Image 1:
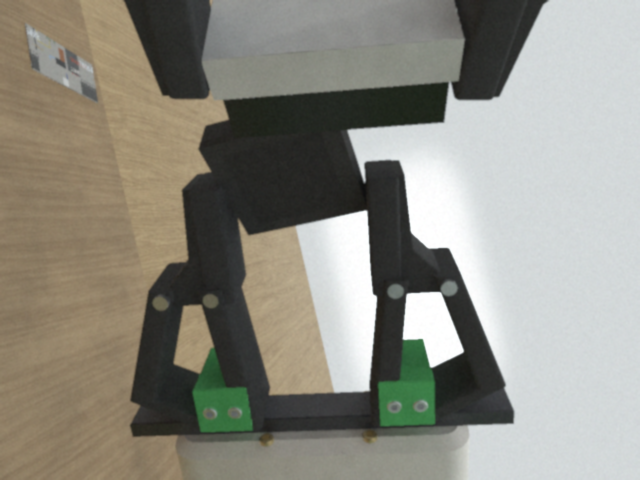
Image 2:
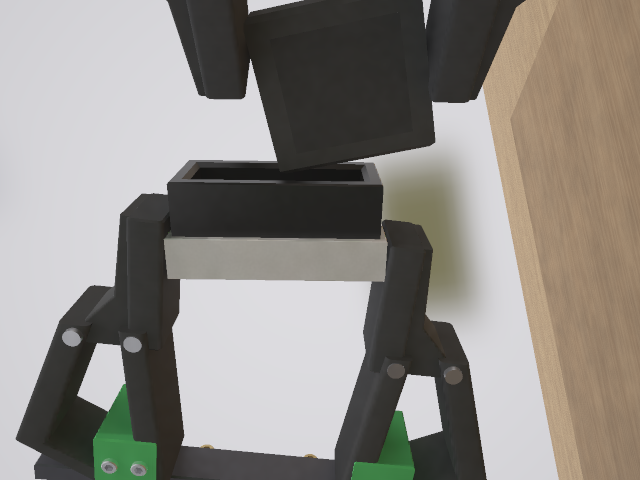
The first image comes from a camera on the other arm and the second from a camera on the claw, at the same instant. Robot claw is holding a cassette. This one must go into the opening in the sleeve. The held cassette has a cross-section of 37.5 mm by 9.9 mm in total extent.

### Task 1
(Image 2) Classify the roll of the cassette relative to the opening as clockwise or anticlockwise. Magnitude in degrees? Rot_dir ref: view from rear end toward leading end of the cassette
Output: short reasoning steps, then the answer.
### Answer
Across its leading end, its midline runs from [287, 167] to [426, 140]
Matched to the opening, that would run from [287, 167] to [426, 140]
So it's rolled about 0°
=> 0 deg
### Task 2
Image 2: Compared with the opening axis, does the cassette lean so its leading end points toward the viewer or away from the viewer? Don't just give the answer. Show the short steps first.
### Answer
If it were straight, the cassette would be seen about 77° from end-on
It's seen about 67° from end-on
Its rear end leans 77 - 67 = 10° toward the viewer, so its leading end points away from the viewer
=> Away
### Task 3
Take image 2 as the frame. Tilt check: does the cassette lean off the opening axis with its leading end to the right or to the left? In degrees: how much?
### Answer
Right, 12 deg
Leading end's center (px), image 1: [264, 117]
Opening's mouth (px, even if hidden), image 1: [336, 100]
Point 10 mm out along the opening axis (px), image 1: [339, 129]
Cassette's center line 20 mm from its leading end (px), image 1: [290, 175]
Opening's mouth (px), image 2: [278, 171]
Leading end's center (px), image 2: [356, 154]
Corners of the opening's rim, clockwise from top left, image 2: [199, 163], [361, 165], [365, 180], [187, 177]
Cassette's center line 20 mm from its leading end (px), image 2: [341, 73]
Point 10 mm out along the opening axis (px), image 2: [278, 130]
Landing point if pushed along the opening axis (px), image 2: [355, 171]
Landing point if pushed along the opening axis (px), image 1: [261, 104]
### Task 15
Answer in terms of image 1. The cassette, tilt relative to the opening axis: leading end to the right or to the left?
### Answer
Left
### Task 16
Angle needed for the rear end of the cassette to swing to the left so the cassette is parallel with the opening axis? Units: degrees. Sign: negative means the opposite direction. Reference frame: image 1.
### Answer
11
